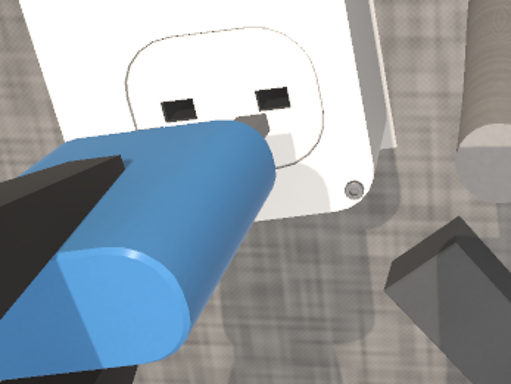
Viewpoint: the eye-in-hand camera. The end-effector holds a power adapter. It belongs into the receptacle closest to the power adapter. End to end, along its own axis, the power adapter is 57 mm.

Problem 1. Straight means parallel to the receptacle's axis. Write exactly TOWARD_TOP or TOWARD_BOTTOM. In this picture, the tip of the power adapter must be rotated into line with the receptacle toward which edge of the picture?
TOWARD_BOTTOM

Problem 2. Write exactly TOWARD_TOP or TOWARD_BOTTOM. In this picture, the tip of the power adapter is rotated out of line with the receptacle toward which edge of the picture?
TOWARD_TOP

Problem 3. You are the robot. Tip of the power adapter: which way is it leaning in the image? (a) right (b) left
a
